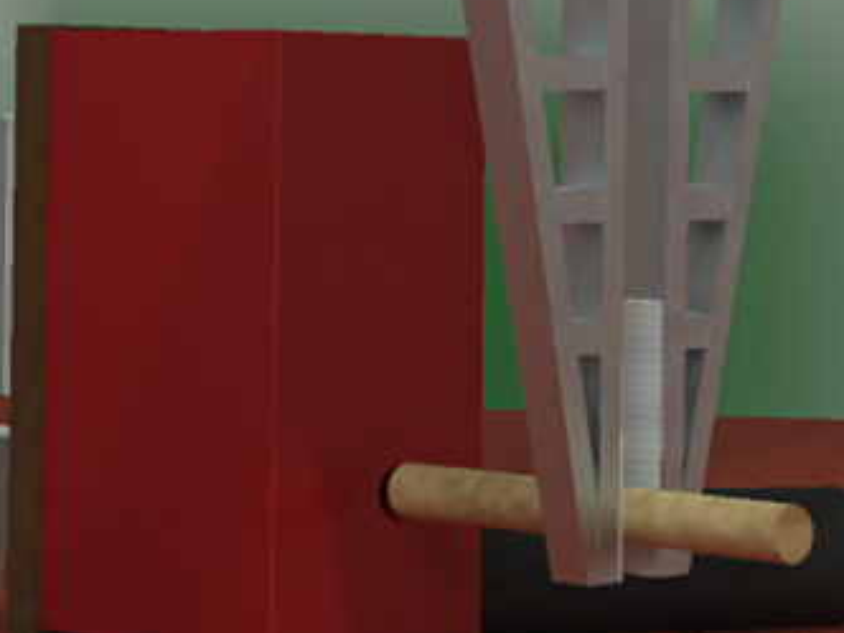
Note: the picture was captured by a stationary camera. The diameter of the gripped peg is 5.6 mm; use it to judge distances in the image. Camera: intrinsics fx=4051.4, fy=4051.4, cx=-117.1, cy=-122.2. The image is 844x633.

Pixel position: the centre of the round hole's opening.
(398, 493)
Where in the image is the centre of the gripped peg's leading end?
(407, 489)
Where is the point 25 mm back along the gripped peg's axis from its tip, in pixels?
(587, 510)
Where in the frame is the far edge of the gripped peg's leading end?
(426, 491)
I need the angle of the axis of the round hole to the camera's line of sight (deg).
46
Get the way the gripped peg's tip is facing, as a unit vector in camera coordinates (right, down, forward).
[-0.62, 0.03, 0.78]
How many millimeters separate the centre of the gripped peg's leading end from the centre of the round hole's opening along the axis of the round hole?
5.4 mm
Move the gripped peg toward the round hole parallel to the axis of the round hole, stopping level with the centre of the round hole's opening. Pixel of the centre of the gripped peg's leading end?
(370, 485)
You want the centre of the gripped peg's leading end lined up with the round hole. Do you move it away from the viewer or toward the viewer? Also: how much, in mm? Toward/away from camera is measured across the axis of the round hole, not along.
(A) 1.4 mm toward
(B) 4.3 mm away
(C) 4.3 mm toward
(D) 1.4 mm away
B
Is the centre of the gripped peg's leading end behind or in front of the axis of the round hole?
in front
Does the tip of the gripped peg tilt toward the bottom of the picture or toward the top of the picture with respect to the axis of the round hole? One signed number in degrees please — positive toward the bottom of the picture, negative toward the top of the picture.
0
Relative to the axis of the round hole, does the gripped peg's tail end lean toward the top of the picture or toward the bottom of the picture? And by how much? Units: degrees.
0 degrees
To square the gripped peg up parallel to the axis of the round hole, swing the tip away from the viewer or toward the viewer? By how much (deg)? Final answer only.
0 degrees
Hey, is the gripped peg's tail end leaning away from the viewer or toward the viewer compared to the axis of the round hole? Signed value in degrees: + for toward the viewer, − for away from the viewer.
0
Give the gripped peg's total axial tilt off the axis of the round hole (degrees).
0
